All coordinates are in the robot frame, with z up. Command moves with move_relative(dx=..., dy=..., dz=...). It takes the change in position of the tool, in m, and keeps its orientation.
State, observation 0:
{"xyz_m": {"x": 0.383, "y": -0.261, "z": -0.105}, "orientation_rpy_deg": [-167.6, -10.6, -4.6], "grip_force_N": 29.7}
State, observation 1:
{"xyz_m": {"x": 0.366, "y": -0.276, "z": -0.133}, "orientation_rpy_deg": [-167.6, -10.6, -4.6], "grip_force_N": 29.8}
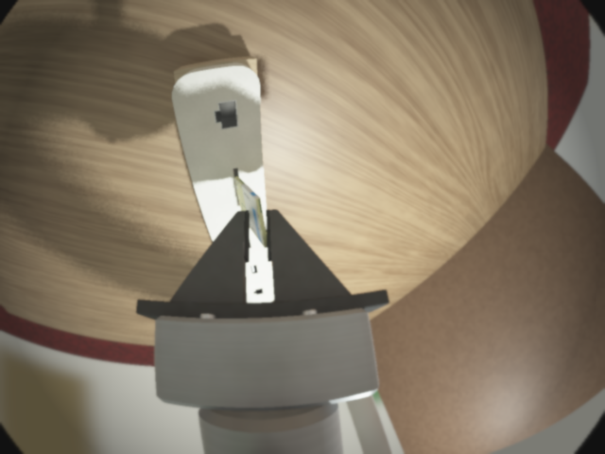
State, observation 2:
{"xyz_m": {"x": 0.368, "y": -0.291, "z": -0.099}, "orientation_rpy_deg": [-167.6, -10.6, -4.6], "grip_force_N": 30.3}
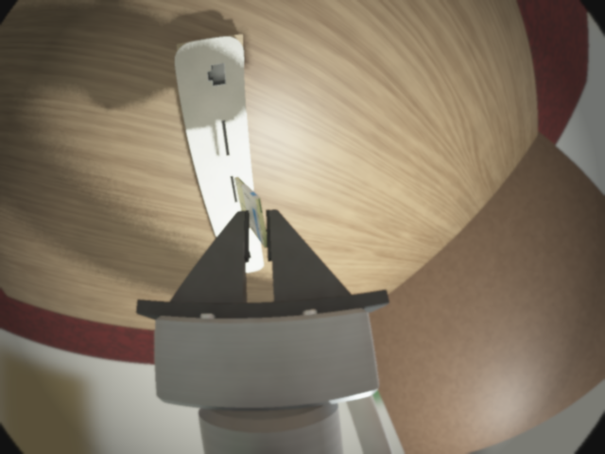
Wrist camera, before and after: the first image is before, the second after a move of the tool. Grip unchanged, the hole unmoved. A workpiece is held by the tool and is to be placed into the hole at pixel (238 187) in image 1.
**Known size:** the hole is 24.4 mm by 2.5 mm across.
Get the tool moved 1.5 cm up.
move_relative(dx=0.000, dy=0.000, dz=0.015)
